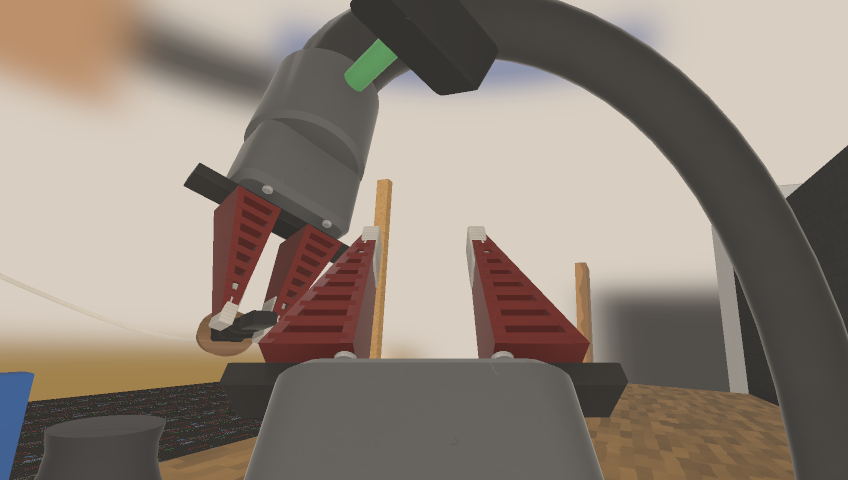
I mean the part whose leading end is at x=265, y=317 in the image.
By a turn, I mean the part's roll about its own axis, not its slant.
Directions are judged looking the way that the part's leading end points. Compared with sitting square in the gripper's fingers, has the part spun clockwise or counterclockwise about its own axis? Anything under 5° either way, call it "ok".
clockwise
